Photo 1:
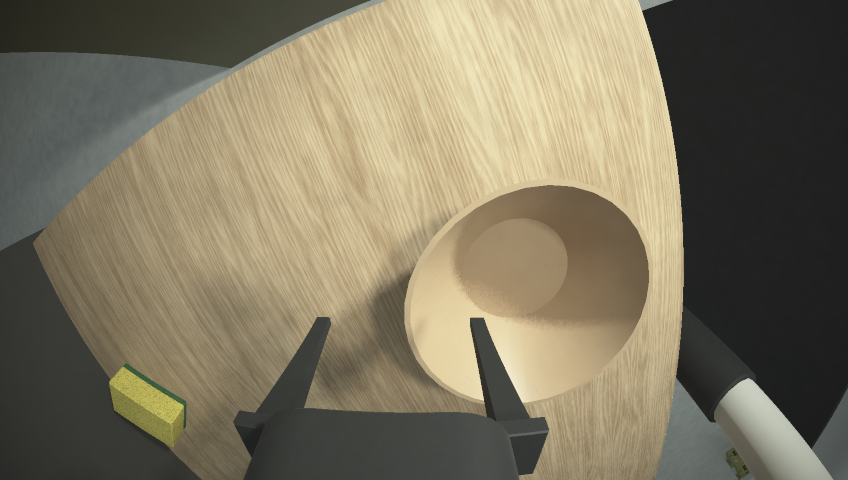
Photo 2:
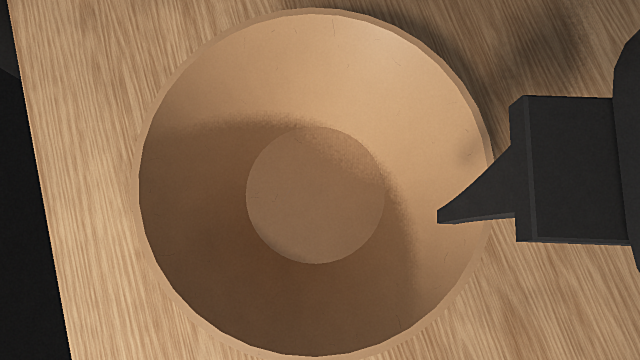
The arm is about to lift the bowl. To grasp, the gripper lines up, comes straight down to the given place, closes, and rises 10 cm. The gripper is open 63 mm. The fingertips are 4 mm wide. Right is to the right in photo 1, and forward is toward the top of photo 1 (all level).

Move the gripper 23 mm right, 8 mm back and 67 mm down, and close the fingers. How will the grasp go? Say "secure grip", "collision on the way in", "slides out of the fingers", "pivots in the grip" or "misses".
pivots in the grip

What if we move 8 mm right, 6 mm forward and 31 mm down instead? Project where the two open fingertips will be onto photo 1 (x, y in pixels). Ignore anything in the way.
(356, 277) and (477, 277)

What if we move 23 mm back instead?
(336, 358) and (466, 359)

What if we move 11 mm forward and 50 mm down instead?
(348, 255) and (460, 255)

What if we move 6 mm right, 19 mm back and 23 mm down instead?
(355, 327) and (474, 326)
